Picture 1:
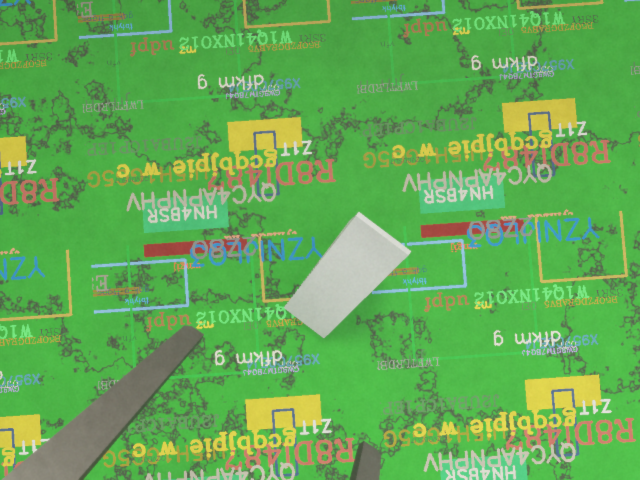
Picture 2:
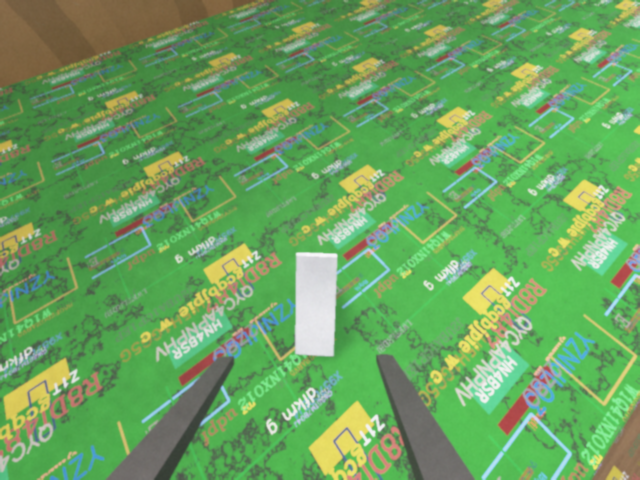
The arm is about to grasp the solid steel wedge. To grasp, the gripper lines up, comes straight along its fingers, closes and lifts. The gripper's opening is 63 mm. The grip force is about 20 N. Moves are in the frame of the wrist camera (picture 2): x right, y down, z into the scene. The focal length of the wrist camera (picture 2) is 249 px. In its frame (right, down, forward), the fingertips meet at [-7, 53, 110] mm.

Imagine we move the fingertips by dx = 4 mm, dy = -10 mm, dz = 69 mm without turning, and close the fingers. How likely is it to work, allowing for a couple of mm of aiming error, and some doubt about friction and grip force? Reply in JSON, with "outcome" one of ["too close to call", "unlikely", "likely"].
{"outcome": "too close to call"}
